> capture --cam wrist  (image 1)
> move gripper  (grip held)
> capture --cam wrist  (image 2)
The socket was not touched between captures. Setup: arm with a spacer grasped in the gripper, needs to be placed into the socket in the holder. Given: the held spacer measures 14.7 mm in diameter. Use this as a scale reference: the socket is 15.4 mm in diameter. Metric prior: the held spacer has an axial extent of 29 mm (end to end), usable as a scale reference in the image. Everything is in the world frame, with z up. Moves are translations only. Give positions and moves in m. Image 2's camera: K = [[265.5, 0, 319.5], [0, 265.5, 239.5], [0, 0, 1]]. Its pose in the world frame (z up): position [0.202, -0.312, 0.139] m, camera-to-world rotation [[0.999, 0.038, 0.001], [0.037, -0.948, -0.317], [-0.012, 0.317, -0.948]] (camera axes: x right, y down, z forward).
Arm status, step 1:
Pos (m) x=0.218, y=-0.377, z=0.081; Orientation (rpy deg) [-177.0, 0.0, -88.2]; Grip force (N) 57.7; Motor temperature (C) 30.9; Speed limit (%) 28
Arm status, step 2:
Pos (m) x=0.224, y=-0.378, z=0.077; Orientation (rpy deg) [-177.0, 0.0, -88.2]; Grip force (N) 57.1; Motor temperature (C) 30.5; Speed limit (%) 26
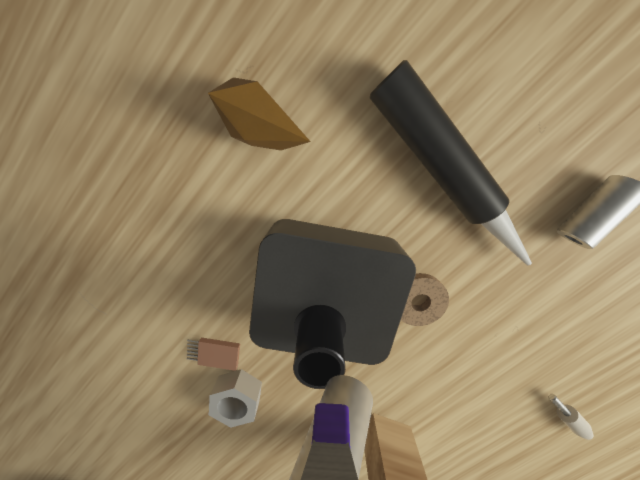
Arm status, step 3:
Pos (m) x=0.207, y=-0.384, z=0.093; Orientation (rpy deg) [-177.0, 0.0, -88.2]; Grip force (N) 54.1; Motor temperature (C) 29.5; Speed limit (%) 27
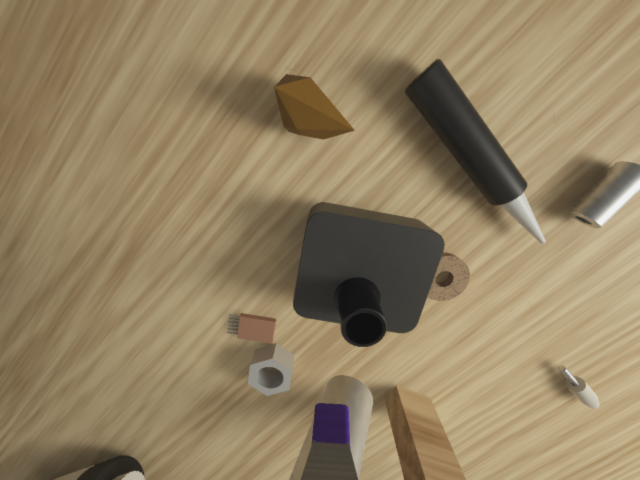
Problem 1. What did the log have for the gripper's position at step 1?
x=0.218, y=-0.377, z=0.081
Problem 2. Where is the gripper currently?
x=0.207, y=-0.384, z=0.093
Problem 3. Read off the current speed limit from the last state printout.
27%
